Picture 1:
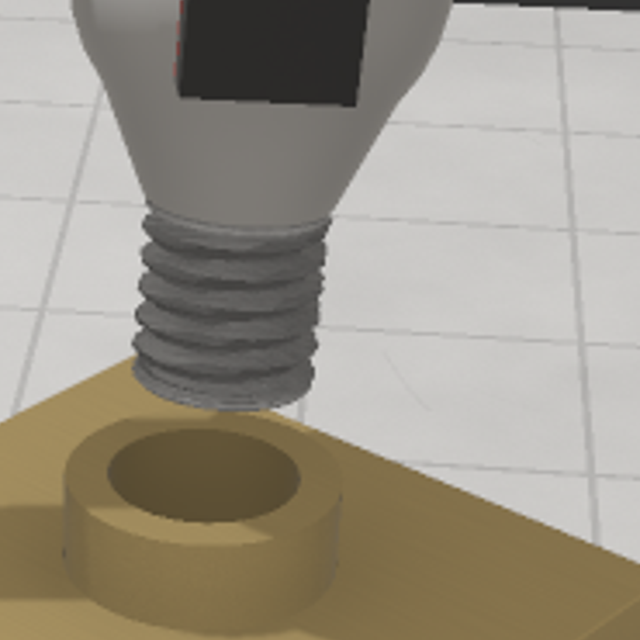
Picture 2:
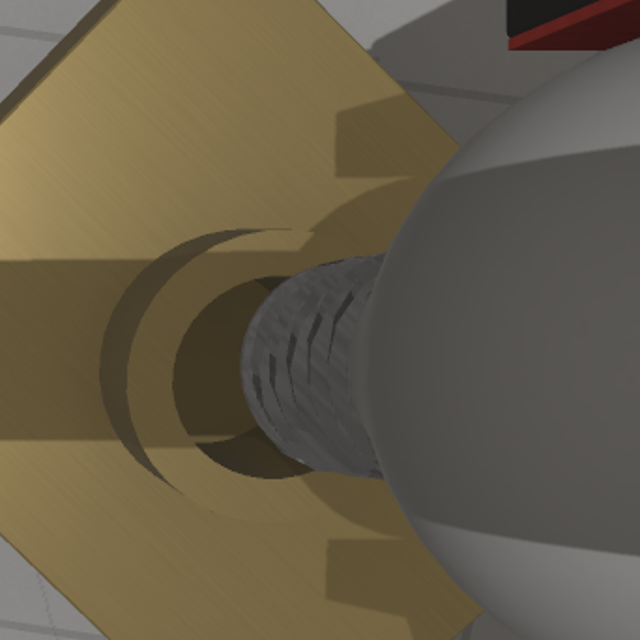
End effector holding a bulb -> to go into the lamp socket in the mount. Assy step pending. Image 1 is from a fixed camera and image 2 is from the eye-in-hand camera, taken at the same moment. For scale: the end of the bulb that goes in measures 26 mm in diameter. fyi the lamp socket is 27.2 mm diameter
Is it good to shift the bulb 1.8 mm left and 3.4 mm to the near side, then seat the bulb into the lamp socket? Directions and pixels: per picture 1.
Not yet. Swing the bulb's back end 2° left and 7° to the near side, pivoting on its leading end. Then make that move, and slide it straight in.
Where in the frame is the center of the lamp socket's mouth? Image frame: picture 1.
(203, 474)
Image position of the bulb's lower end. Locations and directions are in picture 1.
(221, 380)
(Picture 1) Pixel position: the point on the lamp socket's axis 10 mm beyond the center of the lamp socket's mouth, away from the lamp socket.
(207, 411)
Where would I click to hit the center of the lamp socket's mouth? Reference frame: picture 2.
(276, 378)
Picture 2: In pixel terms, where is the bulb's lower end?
(341, 366)
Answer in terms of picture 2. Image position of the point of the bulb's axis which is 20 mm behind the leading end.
(444, 366)
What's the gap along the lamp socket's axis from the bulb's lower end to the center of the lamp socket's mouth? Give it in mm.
13.0 mm
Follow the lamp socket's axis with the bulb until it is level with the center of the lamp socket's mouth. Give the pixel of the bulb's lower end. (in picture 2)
(294, 354)
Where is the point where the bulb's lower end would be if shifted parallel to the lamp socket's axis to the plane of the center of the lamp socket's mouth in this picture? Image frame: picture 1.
(216, 463)
